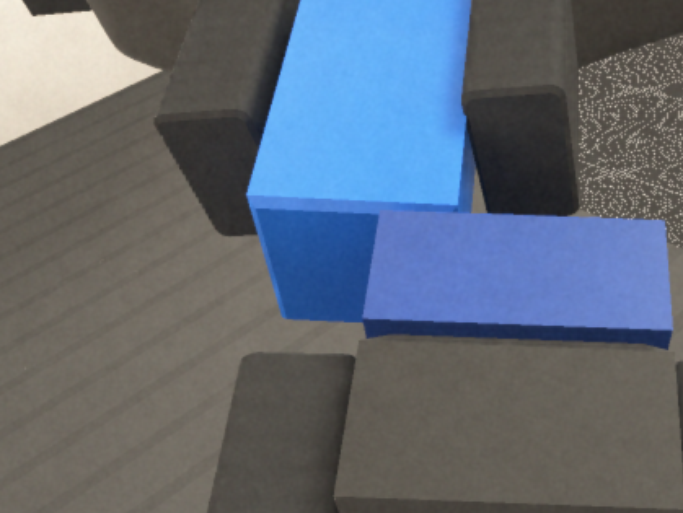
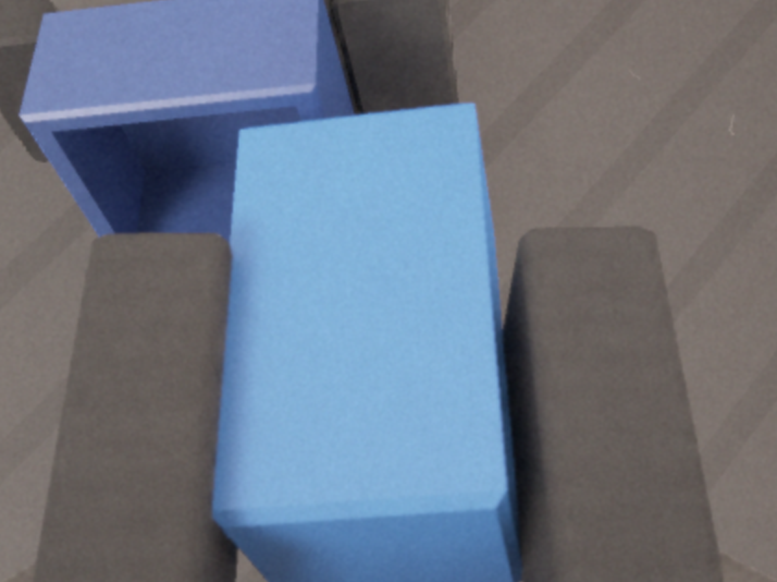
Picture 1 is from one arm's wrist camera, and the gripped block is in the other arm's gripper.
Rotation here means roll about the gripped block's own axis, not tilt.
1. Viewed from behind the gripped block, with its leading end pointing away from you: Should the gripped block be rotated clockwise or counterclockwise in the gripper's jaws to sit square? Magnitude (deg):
Clockwise, 9 degrees
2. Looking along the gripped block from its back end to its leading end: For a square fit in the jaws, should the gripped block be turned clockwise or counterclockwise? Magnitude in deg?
Clockwise, 9 degrees
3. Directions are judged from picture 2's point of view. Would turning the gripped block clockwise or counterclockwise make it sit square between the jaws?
Clockwise
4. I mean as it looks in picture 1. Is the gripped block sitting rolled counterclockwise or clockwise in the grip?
Clockwise
